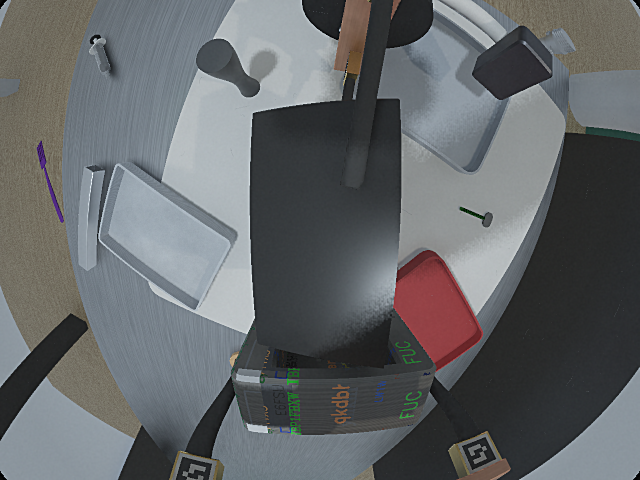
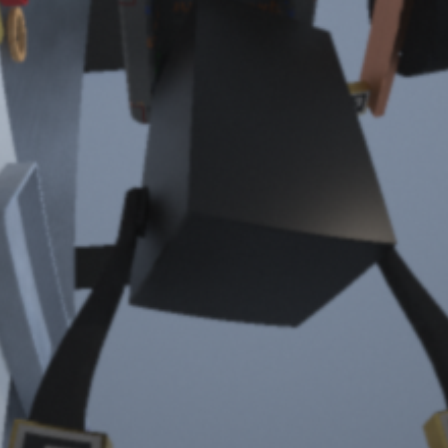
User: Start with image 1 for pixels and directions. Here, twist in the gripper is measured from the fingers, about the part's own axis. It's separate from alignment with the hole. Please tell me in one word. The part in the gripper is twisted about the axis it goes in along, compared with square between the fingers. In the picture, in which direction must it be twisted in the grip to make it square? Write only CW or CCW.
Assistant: CCW

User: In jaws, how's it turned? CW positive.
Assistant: +20.0°

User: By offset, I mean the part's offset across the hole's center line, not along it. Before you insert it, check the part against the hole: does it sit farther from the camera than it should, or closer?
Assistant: Closer

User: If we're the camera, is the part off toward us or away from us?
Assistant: toward us

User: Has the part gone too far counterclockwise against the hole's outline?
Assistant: No
